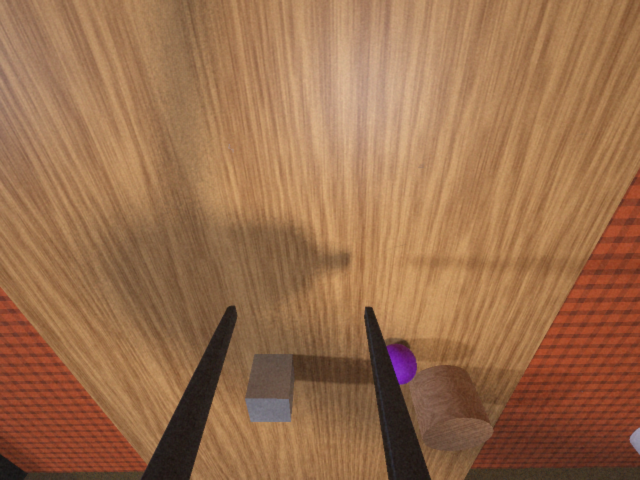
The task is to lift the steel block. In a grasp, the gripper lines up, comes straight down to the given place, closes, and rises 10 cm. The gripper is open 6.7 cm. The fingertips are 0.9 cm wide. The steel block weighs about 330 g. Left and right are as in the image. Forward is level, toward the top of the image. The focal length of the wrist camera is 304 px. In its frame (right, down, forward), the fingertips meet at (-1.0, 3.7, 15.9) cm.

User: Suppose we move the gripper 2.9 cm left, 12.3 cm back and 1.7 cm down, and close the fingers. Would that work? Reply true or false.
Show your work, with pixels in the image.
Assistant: Open fingertips: (227, 404) and (312, 404)
Their height above the table: 3.2 cm
Way in: clear.
The fingers overlap it by 0.6 cm from their tips.
Width at the pads: 3.1 cm
Once gripped, the pads press on it head-on.
Weight: about 330 g
Center of mass: (272, 387), 0.3 cm horizontally from the middle of where it's gripped
The pads can hold that.
Answer: true

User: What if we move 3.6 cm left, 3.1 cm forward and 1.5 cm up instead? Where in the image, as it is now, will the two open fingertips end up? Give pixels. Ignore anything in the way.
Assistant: (133, 285) and (290, 286)

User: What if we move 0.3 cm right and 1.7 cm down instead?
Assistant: (249, 288) and (366, 288)
